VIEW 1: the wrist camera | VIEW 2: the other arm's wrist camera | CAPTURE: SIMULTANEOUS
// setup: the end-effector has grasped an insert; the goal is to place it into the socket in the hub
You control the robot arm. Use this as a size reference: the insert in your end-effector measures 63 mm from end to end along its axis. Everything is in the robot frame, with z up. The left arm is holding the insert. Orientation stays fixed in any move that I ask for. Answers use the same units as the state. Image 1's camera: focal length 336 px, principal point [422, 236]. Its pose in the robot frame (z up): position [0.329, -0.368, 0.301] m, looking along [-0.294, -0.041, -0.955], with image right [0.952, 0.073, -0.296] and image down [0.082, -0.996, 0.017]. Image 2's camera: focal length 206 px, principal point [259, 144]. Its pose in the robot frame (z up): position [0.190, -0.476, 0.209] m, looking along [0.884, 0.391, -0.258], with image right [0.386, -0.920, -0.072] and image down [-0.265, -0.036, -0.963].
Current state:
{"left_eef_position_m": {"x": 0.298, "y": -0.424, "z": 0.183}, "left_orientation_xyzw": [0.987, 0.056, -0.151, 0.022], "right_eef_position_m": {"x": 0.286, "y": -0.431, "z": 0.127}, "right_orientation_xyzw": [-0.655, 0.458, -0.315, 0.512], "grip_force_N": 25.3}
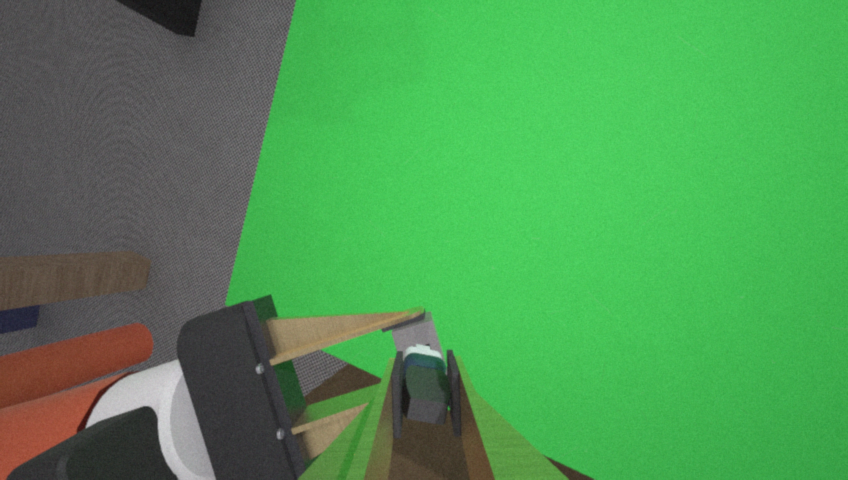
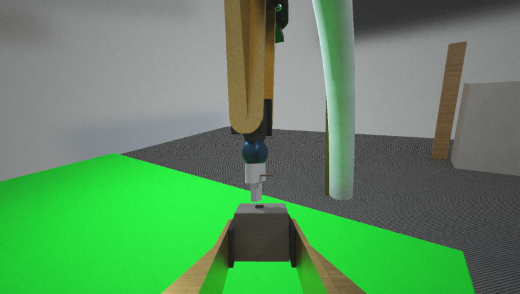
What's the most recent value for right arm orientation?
[-0.655, 0.458, -0.315, 0.512]
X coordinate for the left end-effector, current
0.298
